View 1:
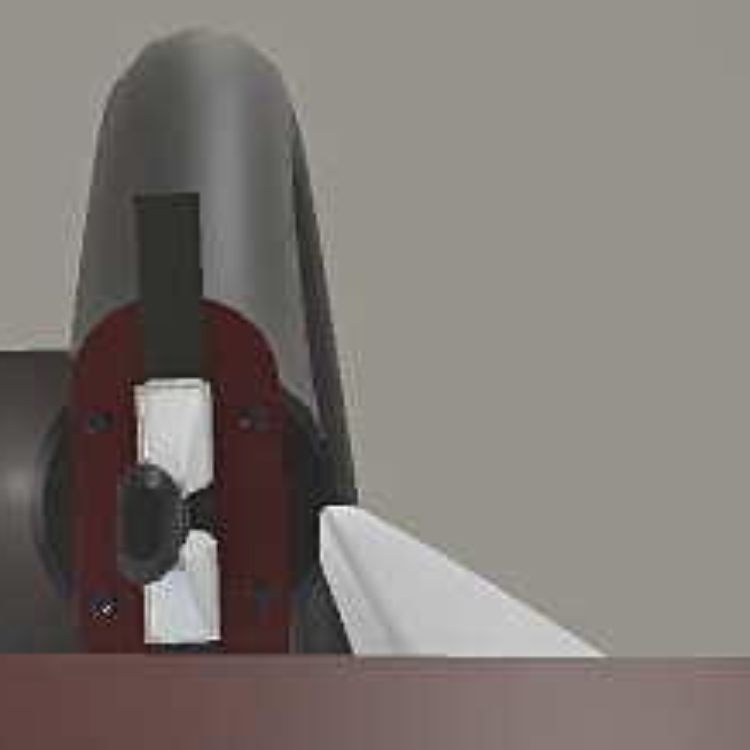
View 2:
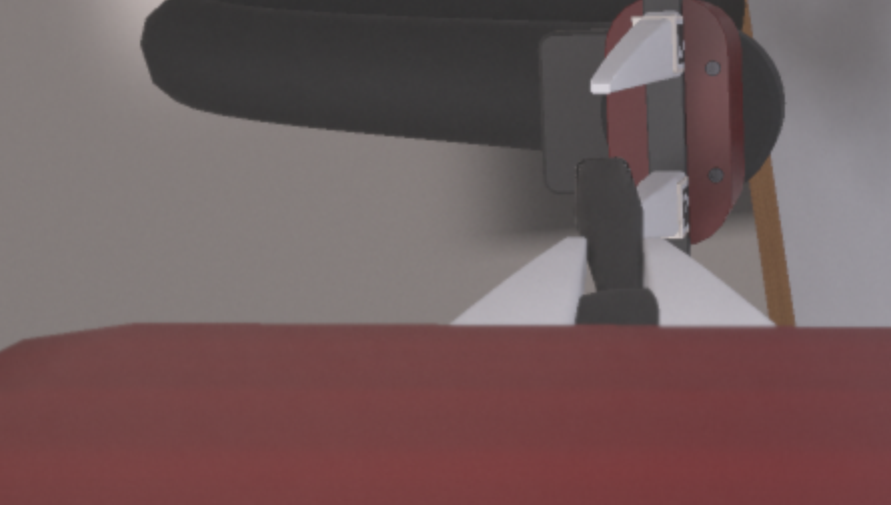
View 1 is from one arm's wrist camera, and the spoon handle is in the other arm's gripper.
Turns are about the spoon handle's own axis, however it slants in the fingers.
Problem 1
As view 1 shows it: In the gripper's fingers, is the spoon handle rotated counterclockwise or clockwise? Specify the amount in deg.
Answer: Clockwise, 4.5 deg
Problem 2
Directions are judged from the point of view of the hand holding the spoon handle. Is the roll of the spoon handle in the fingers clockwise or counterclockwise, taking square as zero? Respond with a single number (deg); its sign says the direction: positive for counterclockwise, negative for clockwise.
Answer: +4.5
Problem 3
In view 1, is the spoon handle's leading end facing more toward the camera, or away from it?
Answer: Toward
